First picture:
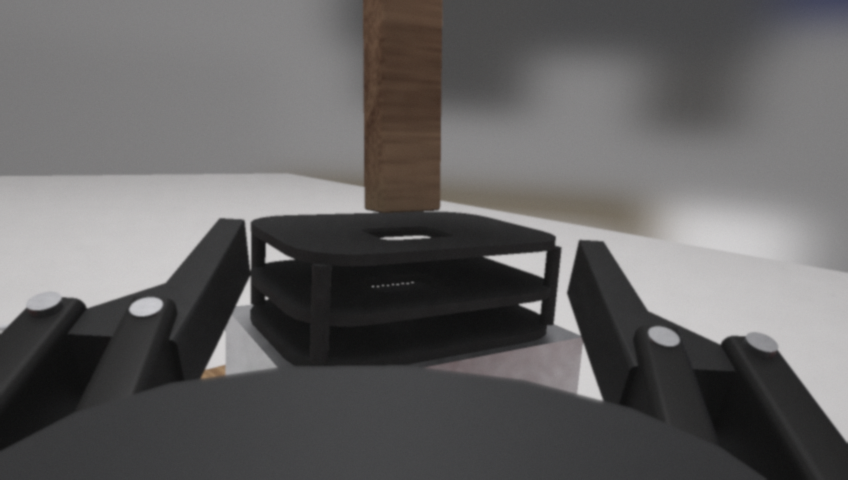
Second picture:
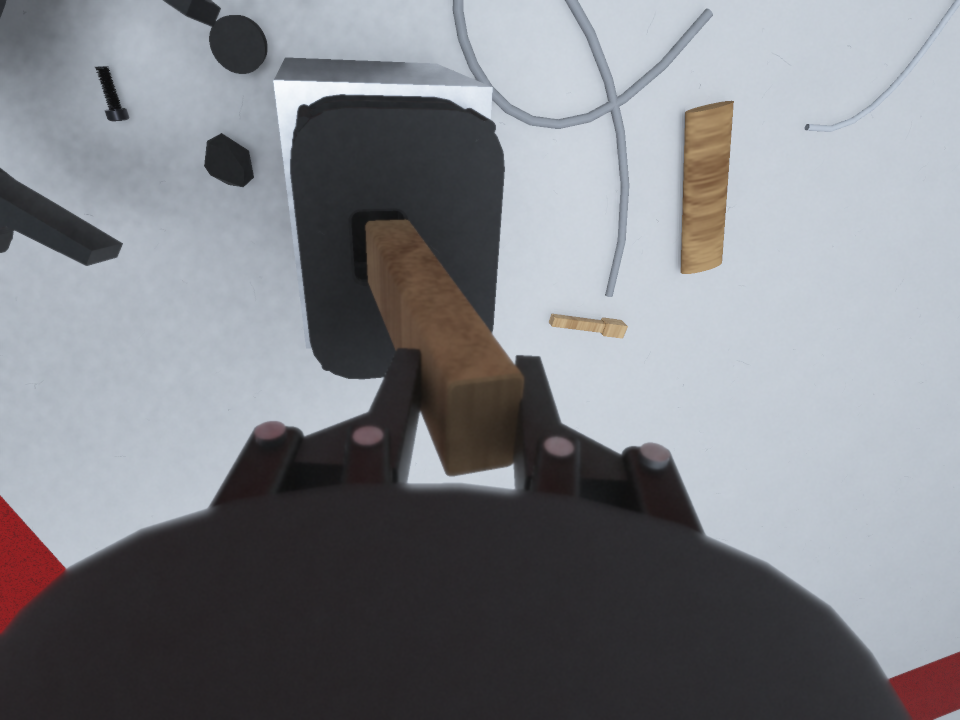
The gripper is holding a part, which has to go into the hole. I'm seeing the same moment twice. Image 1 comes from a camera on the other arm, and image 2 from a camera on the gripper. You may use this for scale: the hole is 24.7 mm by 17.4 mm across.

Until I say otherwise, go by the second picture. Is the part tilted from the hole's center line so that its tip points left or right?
Left

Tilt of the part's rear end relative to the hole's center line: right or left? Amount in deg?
Right, 4°

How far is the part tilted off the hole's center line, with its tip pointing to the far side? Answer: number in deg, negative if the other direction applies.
0
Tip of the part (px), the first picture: (402, 210)
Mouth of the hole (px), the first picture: (407, 232)
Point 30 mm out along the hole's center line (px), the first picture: (412, 139)
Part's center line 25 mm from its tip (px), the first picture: (402, 132)
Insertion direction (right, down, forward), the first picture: [-0.06, 0.98, 0.18]
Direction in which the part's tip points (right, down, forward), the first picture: [-0.01, 0.99, 0.14]
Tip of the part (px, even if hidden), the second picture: (388, 252)
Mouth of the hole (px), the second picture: (379, 248)
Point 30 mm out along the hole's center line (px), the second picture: (390, 283)
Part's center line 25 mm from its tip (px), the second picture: (404, 281)
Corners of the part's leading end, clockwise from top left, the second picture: (367, 222), (408, 220), (408, 280), (369, 283)
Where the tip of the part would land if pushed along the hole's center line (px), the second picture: (386, 245)
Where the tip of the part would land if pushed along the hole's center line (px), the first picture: (401, 231)
